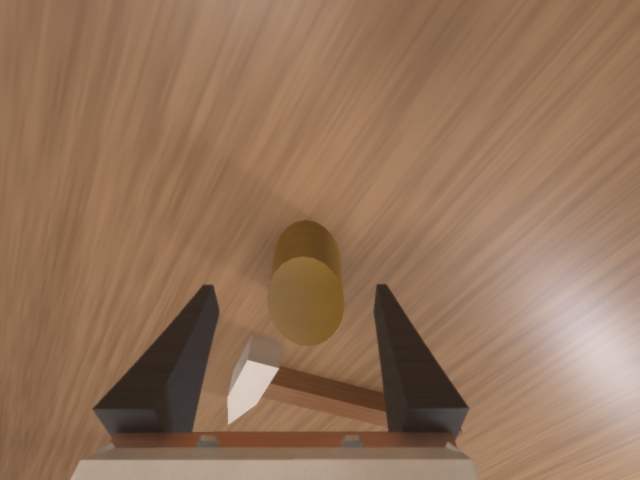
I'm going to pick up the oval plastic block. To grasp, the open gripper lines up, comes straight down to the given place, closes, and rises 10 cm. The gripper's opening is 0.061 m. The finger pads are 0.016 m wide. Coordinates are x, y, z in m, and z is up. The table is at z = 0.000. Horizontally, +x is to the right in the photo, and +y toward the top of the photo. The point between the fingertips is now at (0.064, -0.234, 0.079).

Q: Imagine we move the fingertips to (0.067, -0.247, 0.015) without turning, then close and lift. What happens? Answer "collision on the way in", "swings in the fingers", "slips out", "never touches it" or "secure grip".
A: slips out

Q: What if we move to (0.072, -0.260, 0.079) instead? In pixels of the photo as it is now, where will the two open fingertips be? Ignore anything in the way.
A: (244, 341) and (387, 341)
